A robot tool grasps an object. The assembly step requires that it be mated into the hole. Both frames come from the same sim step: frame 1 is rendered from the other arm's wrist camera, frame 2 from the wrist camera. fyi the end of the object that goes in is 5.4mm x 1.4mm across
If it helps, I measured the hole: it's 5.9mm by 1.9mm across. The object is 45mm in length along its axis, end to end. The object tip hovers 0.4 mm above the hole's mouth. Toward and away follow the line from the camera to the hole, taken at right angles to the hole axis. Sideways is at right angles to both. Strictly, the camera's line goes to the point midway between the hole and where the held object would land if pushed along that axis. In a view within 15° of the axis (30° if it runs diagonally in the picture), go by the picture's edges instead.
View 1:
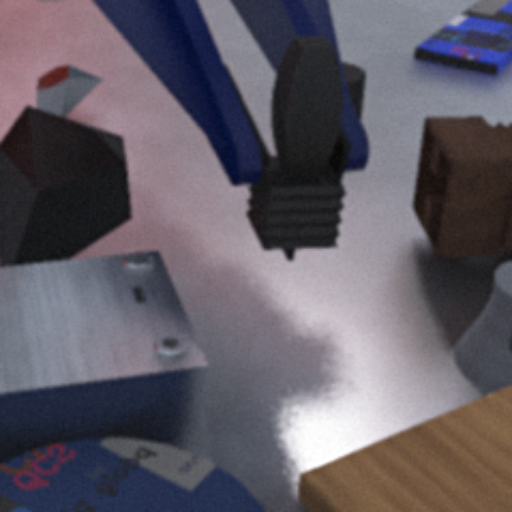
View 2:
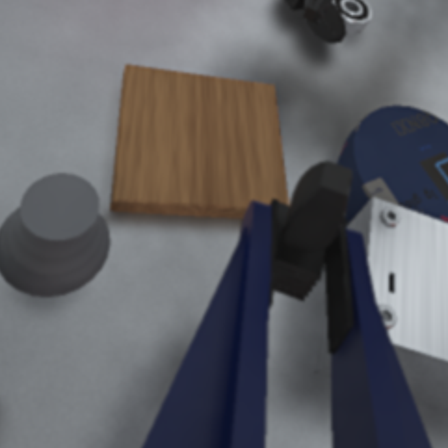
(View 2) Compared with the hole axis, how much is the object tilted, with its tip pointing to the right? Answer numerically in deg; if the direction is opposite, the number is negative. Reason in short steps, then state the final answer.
Tip at [275, 271]
30 mm back along its center line: [313, 213]
If it were straight, that would be at [319, 214]
The difference has a component of 5.5 px to the left
At about 4.63 px/mm, that's 5.5 / 4.63 = 1.2 mm
Its tail end leans asin(1.2 / 30) = 2° that way, so its tip points to the right
So: 2

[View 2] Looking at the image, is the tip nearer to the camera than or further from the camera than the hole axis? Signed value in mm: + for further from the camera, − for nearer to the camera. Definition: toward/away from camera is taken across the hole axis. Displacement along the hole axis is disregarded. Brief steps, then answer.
View 2: tip at [275, 271], hole at [391, 282]
View 1: tip at [287, 254], hole at [138, 294]
Let g be the gap along the axis, d the offset away from view 2's camera, and s the offset to the right in view 2
s ≈ -23.1 mm
In view 2 it looks -21.0 mm out along the axis: 0.6 g + 0.79 d + 0.09 s = -21.0
In view 1 it looks 7.7 mm out along the axis: 0.84 g - 0.5 d + 0.21 s = 7.7
Solving: g = 0.5 mm, d = -24.3 mm
So: -24.3

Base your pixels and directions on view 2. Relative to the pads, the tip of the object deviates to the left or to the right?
Right

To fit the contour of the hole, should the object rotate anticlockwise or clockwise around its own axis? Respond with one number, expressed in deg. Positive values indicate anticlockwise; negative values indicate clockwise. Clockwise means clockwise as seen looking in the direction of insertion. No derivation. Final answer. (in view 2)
3
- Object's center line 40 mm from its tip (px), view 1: [311, 66]
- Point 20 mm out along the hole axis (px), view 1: [137, 202]
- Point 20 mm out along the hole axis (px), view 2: [428, 250]
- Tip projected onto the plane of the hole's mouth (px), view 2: [275, 272]
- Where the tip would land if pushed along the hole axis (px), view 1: [287, 256]
